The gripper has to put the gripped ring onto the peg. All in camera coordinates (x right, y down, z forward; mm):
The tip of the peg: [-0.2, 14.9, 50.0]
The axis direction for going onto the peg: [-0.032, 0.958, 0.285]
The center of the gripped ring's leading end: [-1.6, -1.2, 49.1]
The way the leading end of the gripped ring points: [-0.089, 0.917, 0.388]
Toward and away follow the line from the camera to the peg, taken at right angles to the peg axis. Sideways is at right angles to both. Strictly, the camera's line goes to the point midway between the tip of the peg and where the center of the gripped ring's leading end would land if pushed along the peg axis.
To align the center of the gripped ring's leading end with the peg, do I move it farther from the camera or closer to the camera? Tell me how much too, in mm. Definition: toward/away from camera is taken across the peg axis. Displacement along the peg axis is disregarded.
Closer, 3.7 mm

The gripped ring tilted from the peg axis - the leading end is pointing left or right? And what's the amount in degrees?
Left, 3°

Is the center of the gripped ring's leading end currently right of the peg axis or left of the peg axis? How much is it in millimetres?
Left, 1.9 mm

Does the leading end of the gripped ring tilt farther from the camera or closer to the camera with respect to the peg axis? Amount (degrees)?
Farther, 6°
